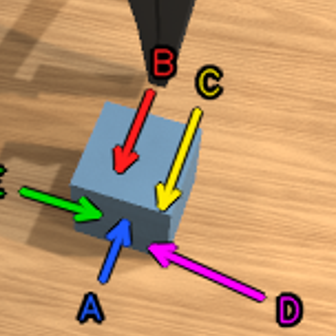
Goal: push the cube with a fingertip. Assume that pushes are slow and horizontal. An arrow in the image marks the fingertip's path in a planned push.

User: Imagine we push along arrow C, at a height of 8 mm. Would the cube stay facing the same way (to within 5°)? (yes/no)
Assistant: no
